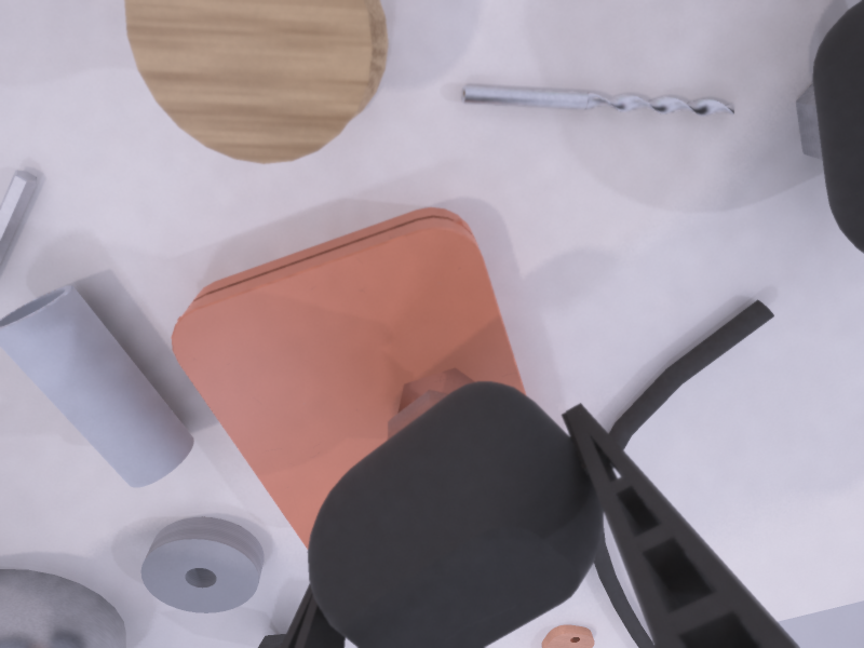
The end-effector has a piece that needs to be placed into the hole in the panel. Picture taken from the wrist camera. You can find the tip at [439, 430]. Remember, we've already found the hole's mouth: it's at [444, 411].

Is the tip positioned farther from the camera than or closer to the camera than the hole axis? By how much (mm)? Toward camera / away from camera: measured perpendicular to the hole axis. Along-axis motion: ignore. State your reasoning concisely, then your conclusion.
Tip at [439, 430], hole at [444, 411]
Gap along the axis ≈ 11.3 mm
Pushed straight in, it lands at [435, 402]
Its miss has a component of 9.3 px closer to the camera
Scale that way ≈ 3.0 px/mm
Offset = 9.3 / 3.0 = 3.1 mm
=> closer, 3.1 mm

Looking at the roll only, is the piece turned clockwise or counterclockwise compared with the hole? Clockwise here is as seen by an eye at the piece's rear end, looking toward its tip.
counterclockwise
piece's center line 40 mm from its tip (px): [457, 572]
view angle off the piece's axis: 40°
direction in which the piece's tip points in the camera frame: [-0.07, -0.48, 0.88]
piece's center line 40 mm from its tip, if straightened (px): [457, 572]
